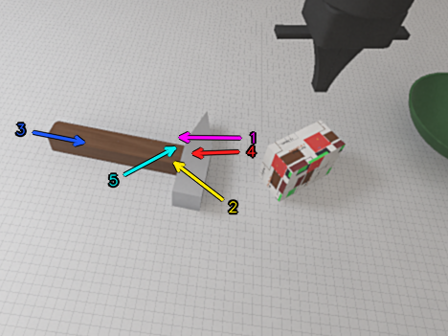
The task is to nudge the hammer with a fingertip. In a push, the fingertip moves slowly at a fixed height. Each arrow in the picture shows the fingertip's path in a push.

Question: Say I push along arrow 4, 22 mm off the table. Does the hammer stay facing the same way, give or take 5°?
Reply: No.
